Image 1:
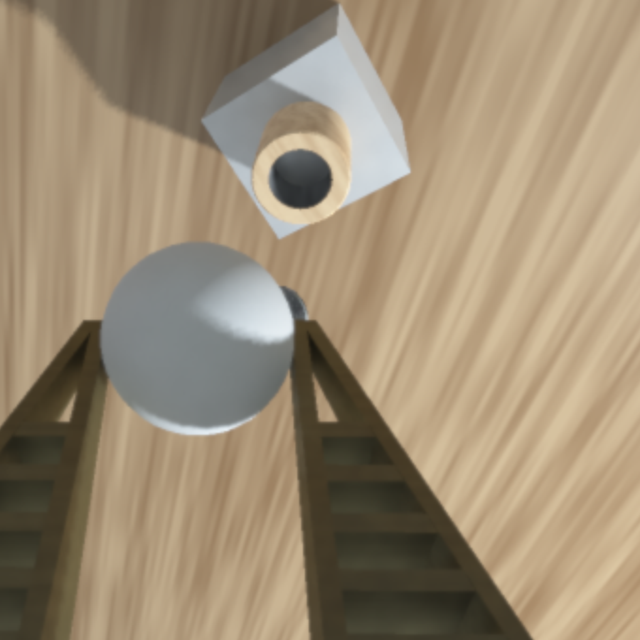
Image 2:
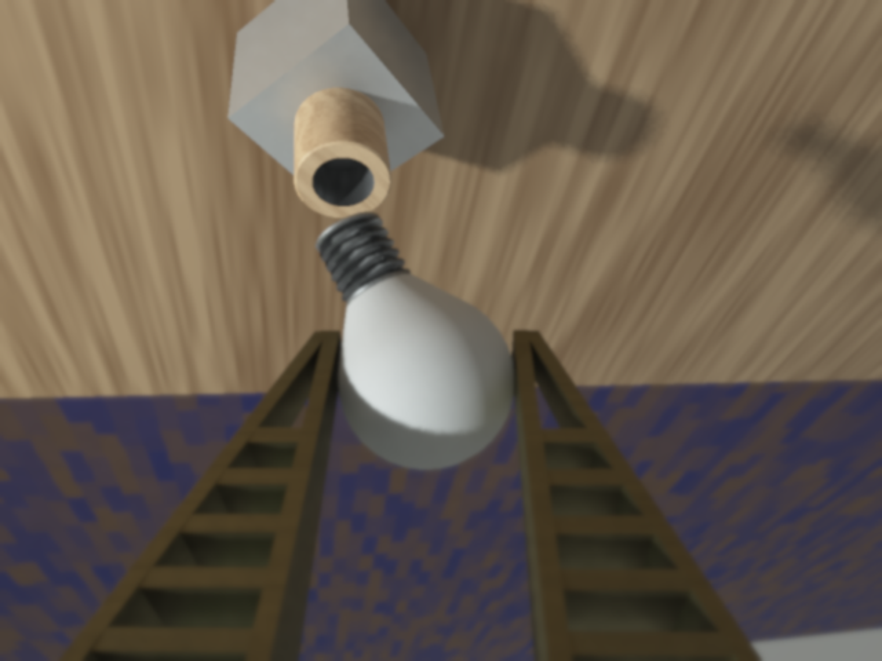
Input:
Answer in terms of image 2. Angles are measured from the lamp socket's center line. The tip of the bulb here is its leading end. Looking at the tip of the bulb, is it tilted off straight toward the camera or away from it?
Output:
Toward
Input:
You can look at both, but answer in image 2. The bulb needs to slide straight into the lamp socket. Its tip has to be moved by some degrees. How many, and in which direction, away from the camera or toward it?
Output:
24 degrees, away from the camera.
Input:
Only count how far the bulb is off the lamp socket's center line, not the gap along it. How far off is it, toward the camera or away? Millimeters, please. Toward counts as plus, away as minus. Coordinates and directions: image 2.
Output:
+14 mm
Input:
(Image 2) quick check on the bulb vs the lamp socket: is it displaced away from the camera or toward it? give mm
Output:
toward the camera, 14 mm
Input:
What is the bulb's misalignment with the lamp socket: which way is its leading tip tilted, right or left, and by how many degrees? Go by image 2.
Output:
Left, 23 degrees
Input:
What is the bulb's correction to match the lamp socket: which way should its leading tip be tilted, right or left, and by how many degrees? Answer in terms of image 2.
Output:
Right, 23 degrees
